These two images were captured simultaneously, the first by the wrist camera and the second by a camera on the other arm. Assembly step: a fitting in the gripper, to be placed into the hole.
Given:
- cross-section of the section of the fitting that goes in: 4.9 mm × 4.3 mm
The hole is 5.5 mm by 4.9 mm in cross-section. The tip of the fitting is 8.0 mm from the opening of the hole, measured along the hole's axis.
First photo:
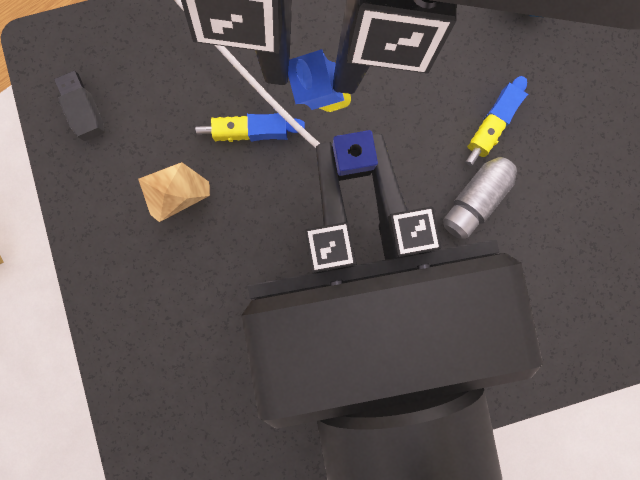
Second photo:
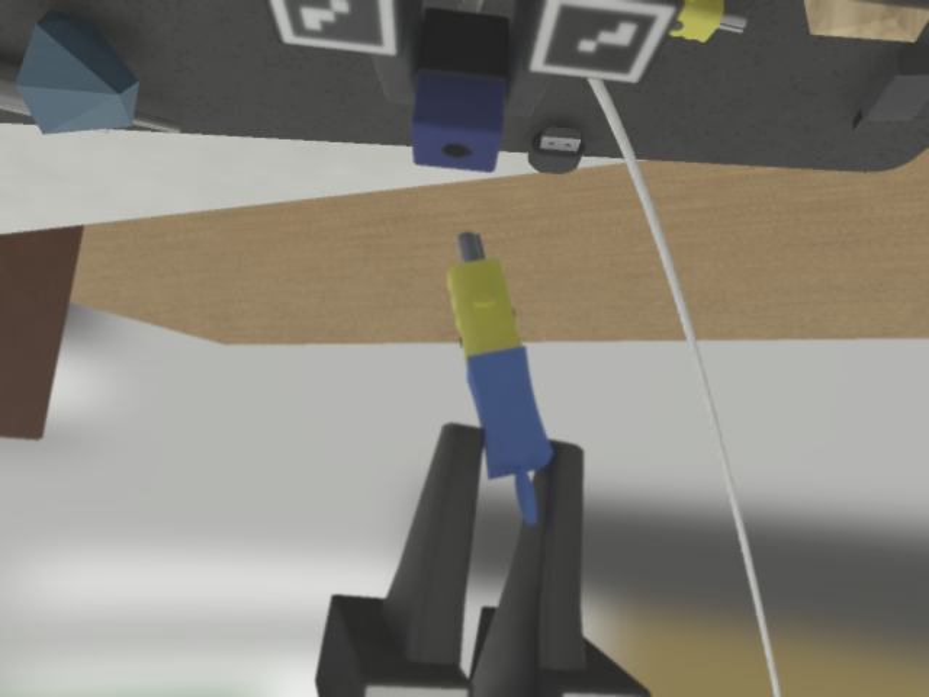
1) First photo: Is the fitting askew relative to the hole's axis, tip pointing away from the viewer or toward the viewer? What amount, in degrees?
Away, 16 degrees
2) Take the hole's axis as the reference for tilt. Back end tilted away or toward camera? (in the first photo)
toward
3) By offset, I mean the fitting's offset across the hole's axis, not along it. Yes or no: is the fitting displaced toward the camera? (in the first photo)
No
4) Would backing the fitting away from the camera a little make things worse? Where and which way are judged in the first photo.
Yes
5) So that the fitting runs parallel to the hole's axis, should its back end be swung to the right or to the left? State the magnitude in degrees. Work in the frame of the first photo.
Right, 9 degrees
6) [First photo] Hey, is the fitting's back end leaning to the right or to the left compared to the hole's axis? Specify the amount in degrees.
Left, 9 degrees
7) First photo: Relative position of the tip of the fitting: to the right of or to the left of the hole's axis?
Left
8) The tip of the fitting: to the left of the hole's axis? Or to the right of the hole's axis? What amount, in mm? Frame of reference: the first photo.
Left, 11.3 mm
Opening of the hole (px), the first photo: (355, 150)
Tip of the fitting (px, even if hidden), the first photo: (338, 96)
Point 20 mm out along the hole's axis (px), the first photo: (360, 137)
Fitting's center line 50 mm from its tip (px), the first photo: (307, 76)
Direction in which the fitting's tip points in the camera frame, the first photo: [0.19, -0.19, 0.96]
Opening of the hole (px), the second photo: (455, 151)
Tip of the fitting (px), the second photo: (466, 237)
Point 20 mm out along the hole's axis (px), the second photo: (446, 255)
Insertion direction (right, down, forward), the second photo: [0.07, -0.97, 0.24]
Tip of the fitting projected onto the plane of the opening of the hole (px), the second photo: (469, 201)
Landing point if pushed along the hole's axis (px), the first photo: (337, 103)
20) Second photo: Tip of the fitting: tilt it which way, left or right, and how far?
15° to the right
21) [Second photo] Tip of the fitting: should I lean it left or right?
Right.
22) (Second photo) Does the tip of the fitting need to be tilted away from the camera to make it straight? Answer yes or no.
no
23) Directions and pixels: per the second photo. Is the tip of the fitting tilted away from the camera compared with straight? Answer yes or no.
yes
